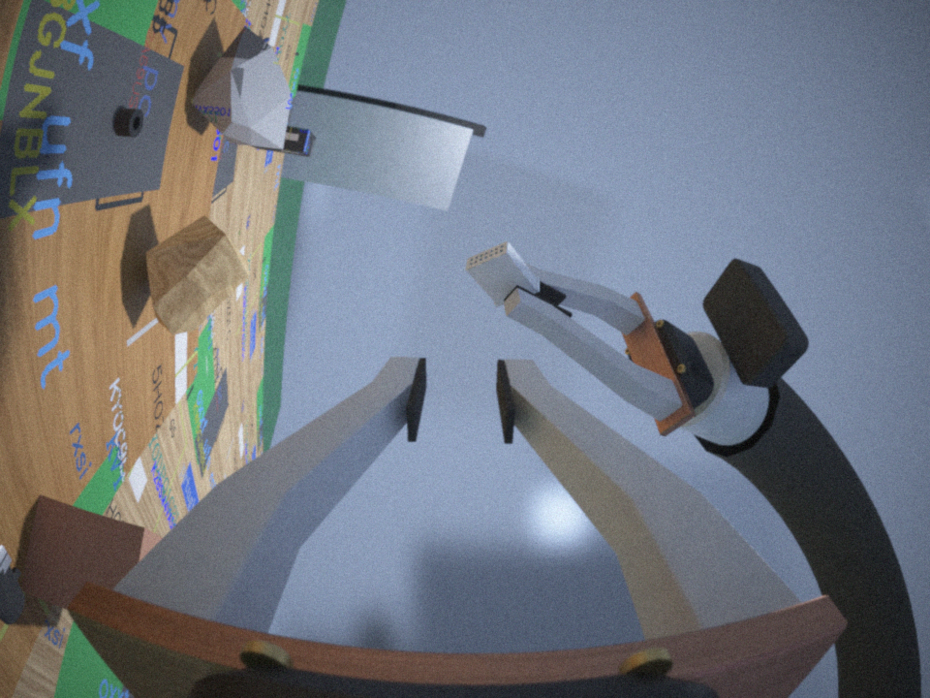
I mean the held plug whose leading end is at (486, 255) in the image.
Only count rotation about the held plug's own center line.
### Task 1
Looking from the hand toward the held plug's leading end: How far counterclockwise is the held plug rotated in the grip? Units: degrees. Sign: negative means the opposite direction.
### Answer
13
